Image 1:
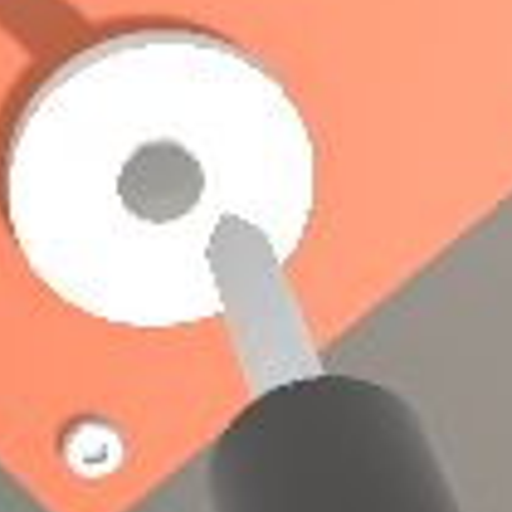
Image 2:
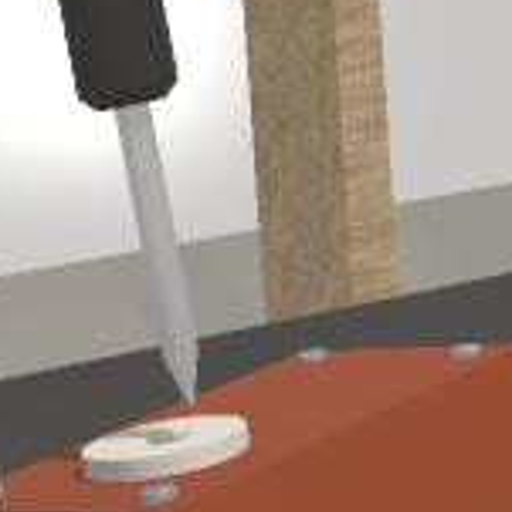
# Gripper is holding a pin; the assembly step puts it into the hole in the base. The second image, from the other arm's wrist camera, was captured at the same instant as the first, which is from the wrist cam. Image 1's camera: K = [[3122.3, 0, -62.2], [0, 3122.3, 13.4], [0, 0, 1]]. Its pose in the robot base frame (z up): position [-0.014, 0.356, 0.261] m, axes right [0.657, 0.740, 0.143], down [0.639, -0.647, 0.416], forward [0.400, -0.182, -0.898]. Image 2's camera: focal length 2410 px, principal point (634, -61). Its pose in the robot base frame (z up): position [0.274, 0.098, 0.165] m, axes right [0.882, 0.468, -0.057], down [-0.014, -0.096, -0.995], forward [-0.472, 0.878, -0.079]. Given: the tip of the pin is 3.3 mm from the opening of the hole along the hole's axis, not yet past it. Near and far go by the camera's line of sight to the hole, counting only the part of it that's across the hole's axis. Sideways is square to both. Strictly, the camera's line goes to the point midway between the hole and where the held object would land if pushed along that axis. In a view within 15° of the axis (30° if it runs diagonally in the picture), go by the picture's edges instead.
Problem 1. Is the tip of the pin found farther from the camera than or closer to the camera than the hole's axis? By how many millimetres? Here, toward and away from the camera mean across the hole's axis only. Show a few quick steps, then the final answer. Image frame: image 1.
Image 1: leading end at (225, 215), hole at (162, 187)
Image 2: leading end at (191, 405), hole at (164, 437)
Let g be the gap along the axis, d the offset away from image 1's camera, and s the offset to the right in image 1
s ≈ 3.2 mm
In image 1 it looks 3.1 mm out along the axis: 0.43 g + 0.9 d - 0.02 s = 3.1
In image 2 it looks 3.2 mm out along the axis: 0.98 g - 0.18 d + 0.09 s = 3.2
Solving: g = 3.3 mm, d = 1.9 mm
=> Farther, 1.9 mm
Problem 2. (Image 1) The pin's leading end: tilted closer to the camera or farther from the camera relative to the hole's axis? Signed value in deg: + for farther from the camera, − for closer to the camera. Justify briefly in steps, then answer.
If it were straight, the pin would be seen about 26° from end-on
It's seen about 22° from end-on
Its tail end leans 26 - 22 = 4° closer to the camera, so its leading end points farther from the camera
=> 4
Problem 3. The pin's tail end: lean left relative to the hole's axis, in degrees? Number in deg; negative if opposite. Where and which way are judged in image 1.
1
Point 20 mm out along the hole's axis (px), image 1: (211, 323)
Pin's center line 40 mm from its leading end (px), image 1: (325, 489)
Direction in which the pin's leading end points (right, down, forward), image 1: [-0.04, -0.30, 0.95]
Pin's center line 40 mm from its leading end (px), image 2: (127, 85)
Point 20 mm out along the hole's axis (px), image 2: (140, 276)
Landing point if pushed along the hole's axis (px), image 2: (195, 431)
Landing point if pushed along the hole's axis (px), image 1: (217, 194)
